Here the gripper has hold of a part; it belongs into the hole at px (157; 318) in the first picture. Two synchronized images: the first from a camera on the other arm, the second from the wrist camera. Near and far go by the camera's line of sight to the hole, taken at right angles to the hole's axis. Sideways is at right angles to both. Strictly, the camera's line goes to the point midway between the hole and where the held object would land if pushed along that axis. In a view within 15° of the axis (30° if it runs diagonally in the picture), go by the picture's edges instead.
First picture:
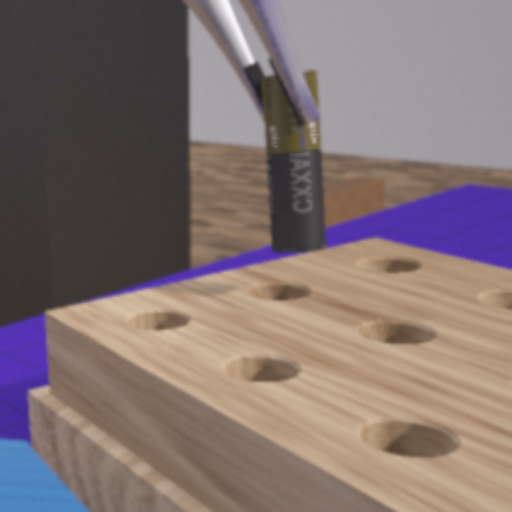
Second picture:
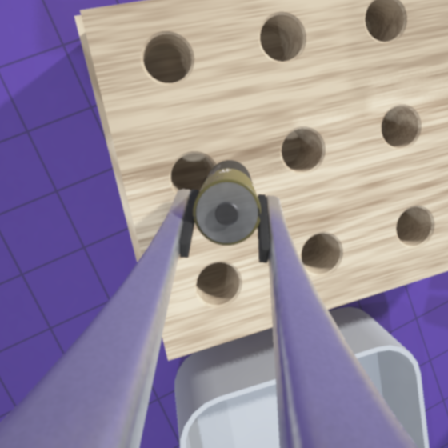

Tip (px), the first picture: (299, 250)
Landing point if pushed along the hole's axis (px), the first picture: (297, 300)
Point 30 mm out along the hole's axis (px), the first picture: (155, 217)
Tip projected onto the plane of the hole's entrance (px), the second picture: (221, 174)
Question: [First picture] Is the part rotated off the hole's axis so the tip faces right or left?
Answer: Right
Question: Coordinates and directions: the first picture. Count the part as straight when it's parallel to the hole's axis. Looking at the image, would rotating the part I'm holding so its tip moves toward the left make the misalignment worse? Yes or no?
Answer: No
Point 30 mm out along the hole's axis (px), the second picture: (234, 324)
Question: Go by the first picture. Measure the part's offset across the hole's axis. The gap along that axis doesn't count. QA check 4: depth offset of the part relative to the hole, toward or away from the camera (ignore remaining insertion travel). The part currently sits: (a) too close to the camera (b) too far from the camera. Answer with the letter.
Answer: b
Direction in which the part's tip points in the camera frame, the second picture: [-0.02, -0.08, 1.00]
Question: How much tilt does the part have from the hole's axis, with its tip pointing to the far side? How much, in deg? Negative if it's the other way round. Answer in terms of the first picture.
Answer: -11
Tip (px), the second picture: (229, 181)
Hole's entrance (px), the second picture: (218, 284)
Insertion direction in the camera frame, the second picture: [-0.22, -0.11, 0.97]
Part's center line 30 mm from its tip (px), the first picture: (293, 145)
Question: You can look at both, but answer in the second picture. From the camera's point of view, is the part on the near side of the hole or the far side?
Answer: The near side.
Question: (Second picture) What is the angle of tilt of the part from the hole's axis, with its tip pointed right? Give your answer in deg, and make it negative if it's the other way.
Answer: 9
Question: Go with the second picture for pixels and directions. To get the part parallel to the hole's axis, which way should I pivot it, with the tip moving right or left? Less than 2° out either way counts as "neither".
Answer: Left
